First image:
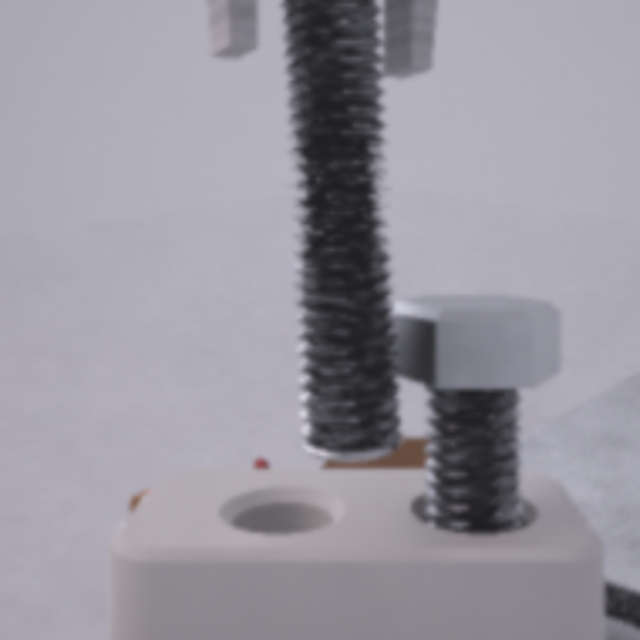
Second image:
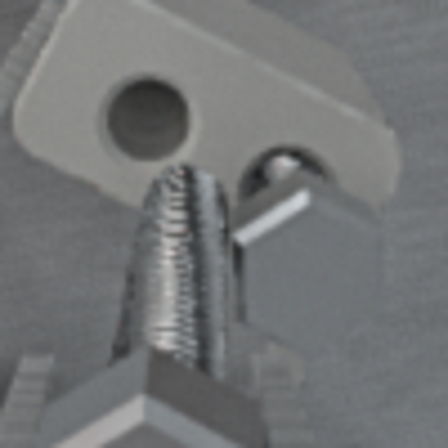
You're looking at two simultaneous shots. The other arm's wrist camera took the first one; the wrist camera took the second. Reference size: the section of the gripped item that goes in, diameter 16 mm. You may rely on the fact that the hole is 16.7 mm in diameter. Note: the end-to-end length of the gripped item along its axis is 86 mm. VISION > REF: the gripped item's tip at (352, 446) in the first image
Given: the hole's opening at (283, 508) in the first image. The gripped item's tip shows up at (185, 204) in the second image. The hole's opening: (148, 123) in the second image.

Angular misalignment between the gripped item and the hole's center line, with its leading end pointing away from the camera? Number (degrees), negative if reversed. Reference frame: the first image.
1

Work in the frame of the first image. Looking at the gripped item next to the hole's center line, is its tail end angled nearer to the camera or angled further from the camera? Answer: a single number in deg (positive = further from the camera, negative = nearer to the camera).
-1

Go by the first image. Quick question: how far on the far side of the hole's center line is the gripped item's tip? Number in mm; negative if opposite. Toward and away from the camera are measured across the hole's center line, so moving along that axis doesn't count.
-7

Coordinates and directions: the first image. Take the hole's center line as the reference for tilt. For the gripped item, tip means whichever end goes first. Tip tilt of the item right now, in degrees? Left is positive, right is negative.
-3°

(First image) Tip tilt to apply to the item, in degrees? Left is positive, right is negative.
+3°

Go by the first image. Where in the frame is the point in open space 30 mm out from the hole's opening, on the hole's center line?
(283, 325)

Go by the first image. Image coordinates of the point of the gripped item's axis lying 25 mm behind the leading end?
(344, 286)

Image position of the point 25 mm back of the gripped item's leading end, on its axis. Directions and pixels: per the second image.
(178, 267)

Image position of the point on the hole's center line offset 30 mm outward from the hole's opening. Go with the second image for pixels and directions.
(144, 183)

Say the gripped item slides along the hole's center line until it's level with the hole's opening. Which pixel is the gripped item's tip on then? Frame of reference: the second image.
(184, 179)

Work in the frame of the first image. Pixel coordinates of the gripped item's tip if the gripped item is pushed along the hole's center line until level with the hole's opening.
(352, 524)
